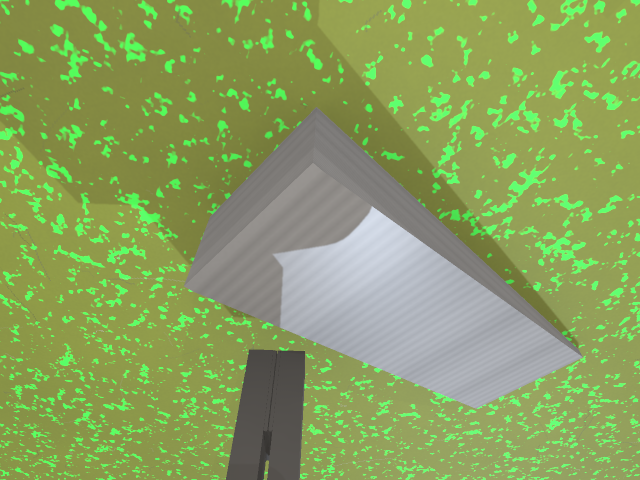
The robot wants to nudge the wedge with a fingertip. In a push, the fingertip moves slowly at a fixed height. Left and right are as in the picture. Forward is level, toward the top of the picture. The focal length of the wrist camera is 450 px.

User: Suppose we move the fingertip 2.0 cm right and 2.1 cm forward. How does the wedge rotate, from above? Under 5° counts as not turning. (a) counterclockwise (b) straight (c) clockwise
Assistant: b
